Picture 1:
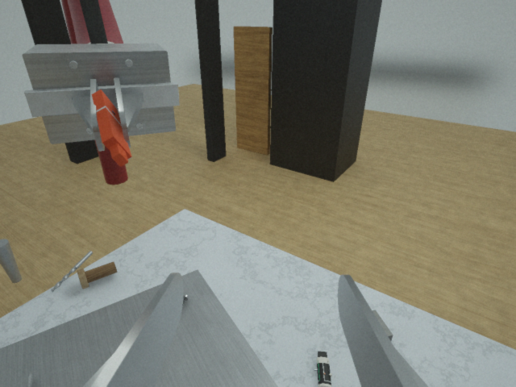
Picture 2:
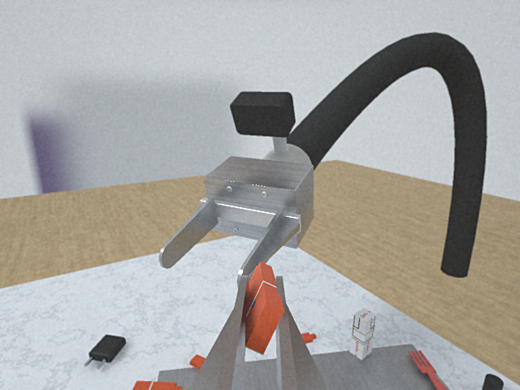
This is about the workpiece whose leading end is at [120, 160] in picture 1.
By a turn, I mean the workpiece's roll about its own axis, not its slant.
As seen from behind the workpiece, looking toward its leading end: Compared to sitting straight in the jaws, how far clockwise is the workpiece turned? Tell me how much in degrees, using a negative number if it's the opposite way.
25.3
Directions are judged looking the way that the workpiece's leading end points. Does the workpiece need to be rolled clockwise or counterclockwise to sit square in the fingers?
counterclockwise
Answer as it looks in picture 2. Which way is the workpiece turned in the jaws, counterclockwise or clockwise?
clockwise
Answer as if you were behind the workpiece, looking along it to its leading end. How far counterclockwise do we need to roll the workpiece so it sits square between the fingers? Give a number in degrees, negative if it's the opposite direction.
25.3
